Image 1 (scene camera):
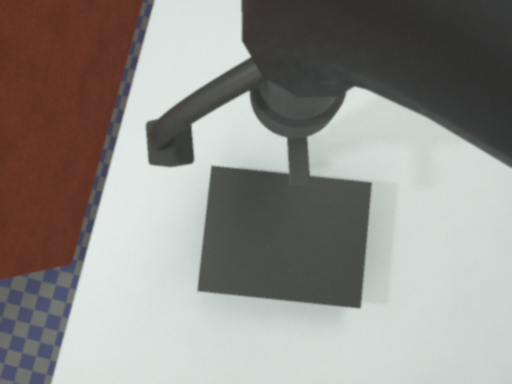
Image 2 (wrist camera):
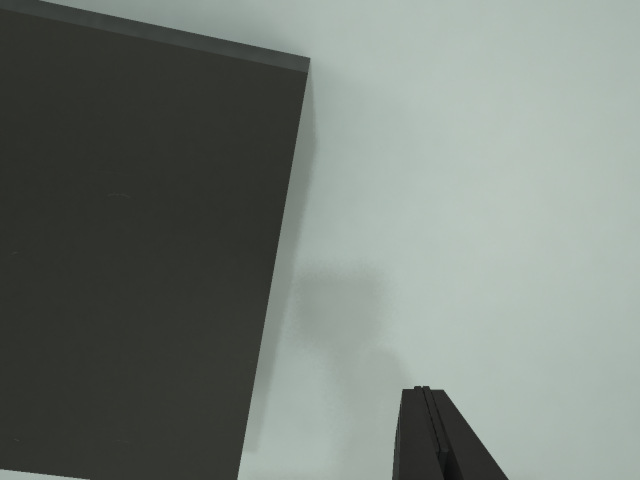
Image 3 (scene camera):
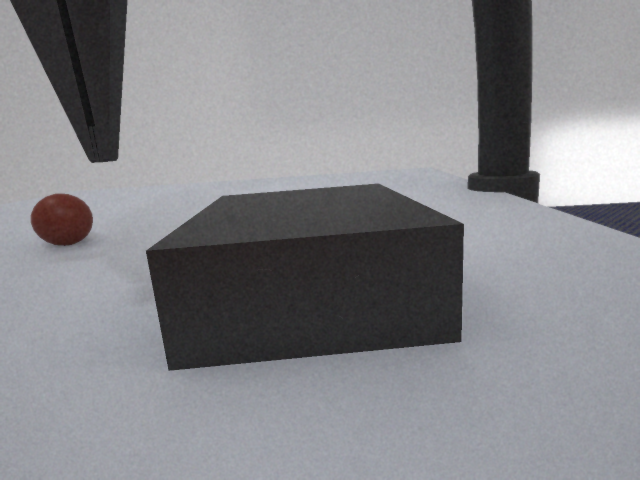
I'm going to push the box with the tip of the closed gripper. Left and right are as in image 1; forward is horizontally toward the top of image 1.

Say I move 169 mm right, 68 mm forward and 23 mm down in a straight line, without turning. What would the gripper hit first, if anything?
Nothing
